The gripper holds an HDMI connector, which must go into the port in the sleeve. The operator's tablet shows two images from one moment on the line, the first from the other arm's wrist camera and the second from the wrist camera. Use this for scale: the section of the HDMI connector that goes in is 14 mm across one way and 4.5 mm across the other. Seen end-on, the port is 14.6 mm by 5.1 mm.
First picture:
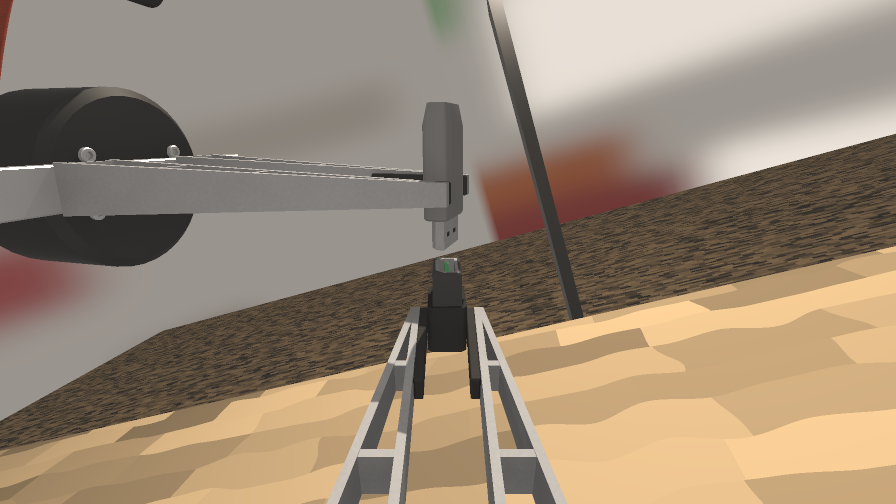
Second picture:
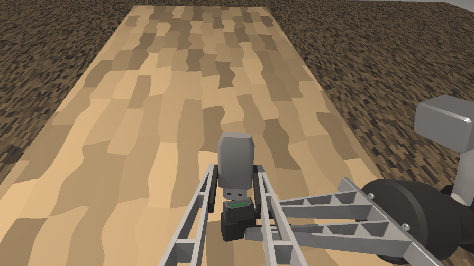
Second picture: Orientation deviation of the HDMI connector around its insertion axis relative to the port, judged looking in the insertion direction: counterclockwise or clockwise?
clockwise
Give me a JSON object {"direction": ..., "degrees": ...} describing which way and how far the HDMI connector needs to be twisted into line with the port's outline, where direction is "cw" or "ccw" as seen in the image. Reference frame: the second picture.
{"direction": "ccw", "degrees": 19}
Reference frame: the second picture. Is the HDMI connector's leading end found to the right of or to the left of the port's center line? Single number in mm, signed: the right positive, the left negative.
-2.4
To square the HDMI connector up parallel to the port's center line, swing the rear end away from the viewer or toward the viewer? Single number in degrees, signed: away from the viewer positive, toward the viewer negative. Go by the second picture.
0
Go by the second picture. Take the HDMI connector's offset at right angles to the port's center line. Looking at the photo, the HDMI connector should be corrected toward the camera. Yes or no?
No
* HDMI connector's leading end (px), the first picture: (444, 244)
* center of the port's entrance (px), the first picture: (446, 264)
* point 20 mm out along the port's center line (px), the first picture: (446, 200)
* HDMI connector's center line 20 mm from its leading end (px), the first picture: (443, 180)
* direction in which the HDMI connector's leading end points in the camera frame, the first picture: [0.01, 0.97, 0.24]
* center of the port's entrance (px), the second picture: (238, 203)
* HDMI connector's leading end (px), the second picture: (234, 197)
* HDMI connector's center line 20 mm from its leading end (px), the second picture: (235, 169)
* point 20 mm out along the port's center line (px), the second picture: (239, 176)
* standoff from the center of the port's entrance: 5.7 mm
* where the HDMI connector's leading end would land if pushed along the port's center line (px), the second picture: (234, 204)
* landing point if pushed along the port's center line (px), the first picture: (444, 262)
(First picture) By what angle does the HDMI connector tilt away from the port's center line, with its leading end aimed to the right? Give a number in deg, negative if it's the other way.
0
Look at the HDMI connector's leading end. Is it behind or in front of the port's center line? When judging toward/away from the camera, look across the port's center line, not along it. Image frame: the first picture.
behind
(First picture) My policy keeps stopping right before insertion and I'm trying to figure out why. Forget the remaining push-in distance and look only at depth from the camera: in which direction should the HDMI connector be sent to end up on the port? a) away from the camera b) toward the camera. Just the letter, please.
b
